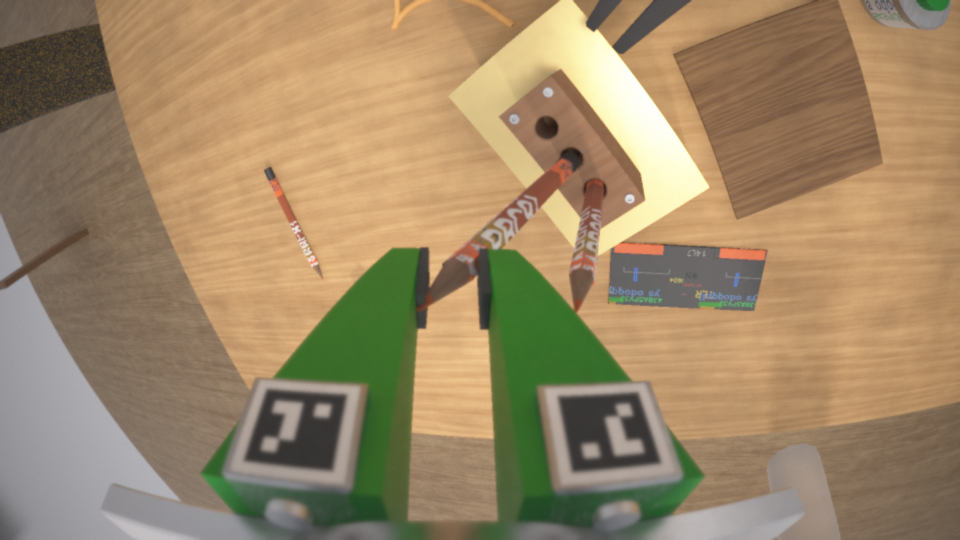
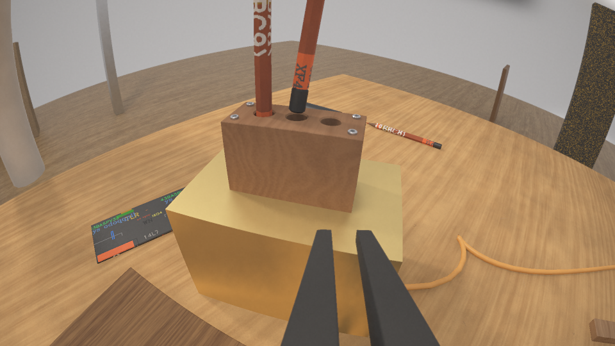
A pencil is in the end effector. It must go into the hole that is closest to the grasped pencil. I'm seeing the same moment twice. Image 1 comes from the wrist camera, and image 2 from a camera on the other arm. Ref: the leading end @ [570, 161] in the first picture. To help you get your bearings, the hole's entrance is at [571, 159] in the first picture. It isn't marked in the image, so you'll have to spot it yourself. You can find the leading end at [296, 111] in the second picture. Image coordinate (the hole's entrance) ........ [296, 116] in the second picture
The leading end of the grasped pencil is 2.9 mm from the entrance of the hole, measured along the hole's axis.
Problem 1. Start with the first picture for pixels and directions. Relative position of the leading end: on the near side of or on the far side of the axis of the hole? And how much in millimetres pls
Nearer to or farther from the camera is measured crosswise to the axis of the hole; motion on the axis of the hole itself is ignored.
0 mm
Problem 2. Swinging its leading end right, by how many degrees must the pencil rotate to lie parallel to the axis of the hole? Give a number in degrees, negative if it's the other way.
-9
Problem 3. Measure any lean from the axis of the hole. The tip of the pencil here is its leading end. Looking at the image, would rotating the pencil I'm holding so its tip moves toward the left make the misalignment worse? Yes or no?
No
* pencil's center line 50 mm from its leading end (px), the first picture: [536, 194]
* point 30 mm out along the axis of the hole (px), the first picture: [564, 179]
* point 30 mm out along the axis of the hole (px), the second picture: [297, 60]
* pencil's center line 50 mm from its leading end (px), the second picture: [313, 15]
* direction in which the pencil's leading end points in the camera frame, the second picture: [-0.17, 0.86, 0.49]
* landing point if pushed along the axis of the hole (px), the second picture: [296, 116]
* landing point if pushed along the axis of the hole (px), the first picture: [571, 159]
